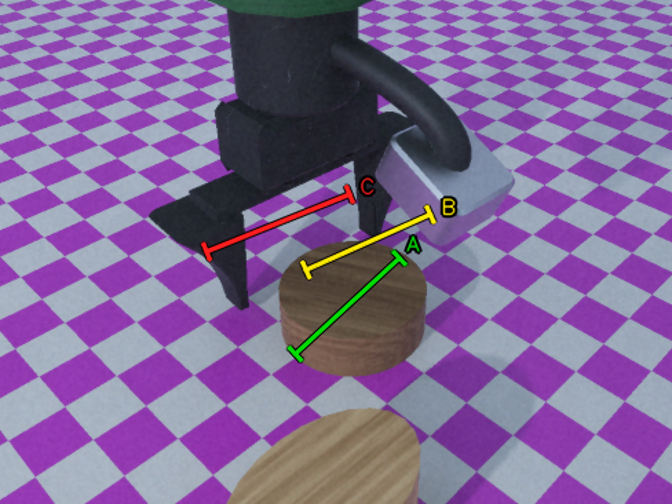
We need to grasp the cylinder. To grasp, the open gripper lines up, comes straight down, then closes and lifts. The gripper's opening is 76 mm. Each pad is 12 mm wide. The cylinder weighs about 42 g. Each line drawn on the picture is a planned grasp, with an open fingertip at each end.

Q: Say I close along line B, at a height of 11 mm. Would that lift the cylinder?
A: No.
